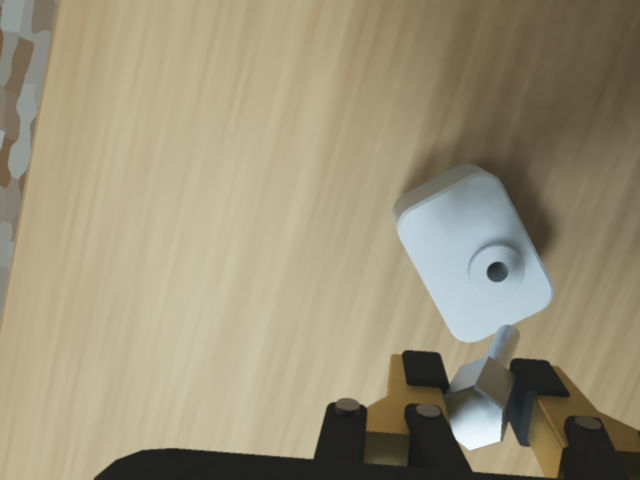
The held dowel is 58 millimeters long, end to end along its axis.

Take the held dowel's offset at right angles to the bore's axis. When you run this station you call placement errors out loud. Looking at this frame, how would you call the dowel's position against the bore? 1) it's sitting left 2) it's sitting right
1
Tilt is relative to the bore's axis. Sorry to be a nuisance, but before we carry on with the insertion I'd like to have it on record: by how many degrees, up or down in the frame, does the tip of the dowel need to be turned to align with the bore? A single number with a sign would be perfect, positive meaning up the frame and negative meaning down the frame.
+3°
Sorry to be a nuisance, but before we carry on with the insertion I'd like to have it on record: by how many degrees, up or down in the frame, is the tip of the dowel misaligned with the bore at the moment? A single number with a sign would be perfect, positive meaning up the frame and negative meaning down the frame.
-3°
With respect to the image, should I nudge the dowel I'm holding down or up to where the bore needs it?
up
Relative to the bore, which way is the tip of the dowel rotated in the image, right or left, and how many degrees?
Right, 21 degrees
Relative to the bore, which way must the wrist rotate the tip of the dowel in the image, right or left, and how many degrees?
Left, 21 degrees
